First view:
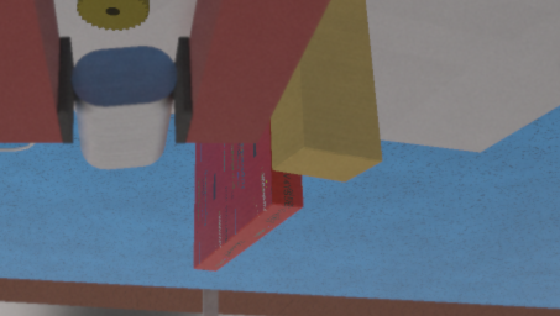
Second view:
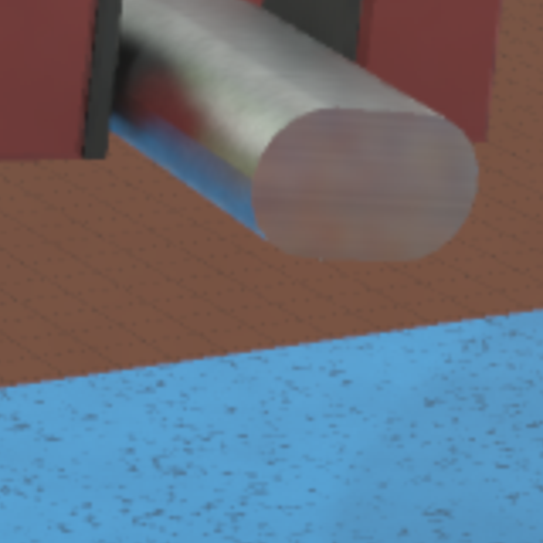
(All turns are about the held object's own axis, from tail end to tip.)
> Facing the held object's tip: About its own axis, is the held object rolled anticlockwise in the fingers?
No
